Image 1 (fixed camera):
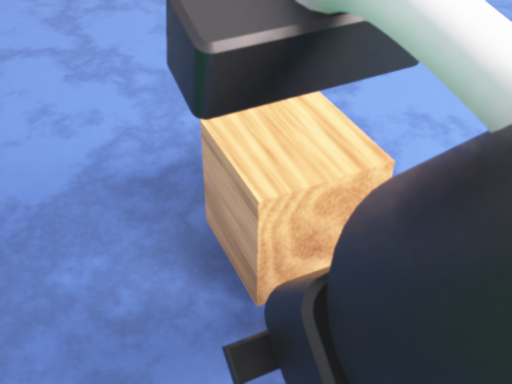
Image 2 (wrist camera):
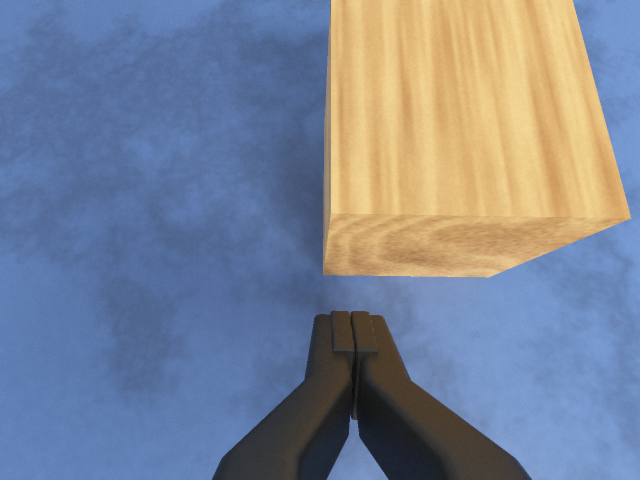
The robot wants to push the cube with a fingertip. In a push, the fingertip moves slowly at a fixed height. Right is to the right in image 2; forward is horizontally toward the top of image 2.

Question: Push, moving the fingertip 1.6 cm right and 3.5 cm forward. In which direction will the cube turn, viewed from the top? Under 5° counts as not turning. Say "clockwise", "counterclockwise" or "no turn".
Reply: no turn

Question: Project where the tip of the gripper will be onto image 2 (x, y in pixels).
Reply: (394, 230)

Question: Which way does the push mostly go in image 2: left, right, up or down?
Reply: up

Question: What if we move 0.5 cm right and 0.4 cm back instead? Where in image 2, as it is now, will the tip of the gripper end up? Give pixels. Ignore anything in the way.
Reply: (365, 359)

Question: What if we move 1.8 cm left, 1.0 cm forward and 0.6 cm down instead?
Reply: (289, 309)
